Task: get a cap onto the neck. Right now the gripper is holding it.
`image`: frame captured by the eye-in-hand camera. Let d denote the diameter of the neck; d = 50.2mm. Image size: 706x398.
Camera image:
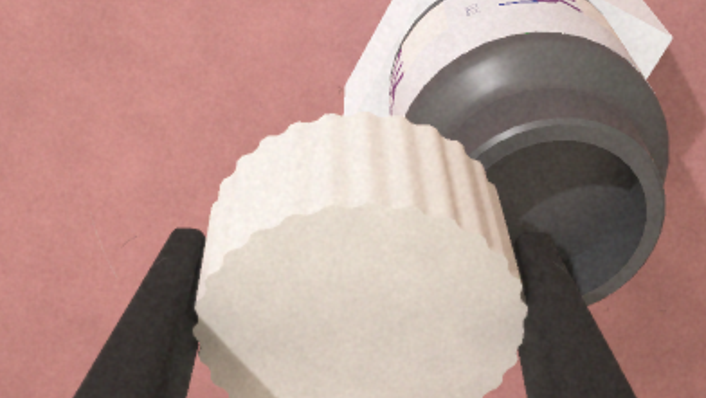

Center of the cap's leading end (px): [356, 238]
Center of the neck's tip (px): [552, 226]
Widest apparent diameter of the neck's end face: 228 px
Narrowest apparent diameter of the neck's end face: 185 px
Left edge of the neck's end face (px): [439, 245]
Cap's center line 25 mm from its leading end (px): [360, 328]
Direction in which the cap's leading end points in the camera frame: [0.00, -0.43, 0.90]
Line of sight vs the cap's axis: 38 degrees
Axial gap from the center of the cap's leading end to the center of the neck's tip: 13.8 mm
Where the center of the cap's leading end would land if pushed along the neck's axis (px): [357, 200]
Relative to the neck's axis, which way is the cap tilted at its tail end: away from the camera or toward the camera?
Away
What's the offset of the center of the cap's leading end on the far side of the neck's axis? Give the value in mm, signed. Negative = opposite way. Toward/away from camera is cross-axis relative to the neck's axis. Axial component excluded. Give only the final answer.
-14.0
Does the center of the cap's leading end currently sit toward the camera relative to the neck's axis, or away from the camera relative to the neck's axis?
Toward
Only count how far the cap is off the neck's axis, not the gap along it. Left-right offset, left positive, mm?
39.0 mm
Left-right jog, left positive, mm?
-39.0 mm
